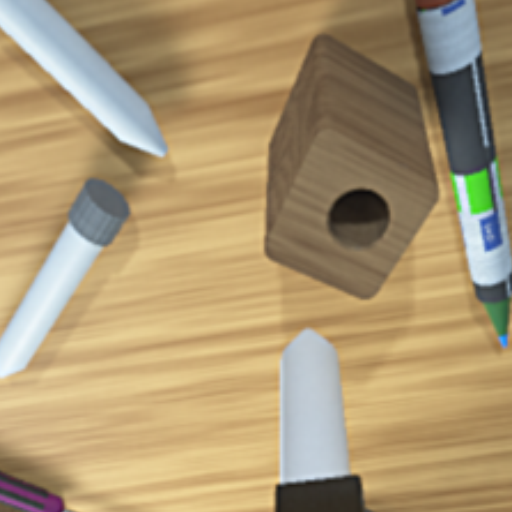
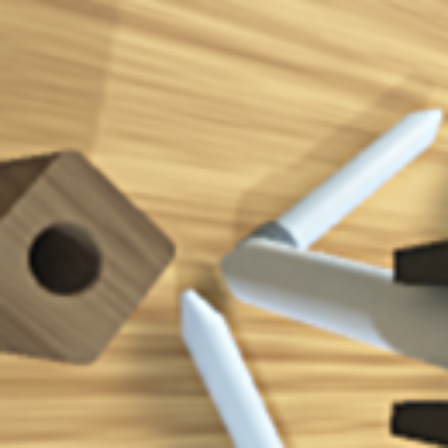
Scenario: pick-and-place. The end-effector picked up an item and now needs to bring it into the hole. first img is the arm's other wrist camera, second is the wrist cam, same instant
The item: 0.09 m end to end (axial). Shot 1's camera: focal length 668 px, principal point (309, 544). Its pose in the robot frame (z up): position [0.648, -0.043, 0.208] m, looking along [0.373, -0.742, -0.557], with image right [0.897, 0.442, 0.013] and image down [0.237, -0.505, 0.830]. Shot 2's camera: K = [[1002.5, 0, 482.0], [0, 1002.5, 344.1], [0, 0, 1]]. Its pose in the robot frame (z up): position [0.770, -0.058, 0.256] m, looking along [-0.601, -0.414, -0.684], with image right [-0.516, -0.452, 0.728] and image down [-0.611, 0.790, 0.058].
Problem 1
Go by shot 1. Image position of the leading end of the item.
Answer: (308, 334)

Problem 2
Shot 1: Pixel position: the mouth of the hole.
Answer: (359, 220)

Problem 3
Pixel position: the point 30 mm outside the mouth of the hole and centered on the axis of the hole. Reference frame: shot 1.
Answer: (367, 297)

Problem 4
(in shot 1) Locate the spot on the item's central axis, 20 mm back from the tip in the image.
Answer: (311, 388)

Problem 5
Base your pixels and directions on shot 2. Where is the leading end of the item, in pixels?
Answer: (225, 263)

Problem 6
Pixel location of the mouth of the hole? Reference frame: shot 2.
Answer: (65, 259)

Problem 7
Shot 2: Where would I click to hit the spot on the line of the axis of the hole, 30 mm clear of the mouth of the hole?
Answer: (137, 260)

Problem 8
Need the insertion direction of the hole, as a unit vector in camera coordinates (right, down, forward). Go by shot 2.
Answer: [-0.73, -0.06, 0.68]

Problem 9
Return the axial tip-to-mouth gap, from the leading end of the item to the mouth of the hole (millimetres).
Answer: 39

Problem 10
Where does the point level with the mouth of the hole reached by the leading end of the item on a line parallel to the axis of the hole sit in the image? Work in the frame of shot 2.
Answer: (126, 262)

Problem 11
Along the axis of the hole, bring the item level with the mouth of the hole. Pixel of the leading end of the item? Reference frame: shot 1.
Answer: (306, 232)

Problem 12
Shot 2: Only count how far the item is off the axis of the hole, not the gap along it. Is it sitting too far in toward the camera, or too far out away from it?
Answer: Too far out away from it

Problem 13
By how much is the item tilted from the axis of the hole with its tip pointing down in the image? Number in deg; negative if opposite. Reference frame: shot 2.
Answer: -8.1

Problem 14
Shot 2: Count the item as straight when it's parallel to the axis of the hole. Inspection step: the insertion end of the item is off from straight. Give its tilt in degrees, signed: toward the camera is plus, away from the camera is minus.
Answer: -3.1°

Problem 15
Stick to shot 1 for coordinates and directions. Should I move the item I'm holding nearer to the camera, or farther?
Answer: I should move it nearer.
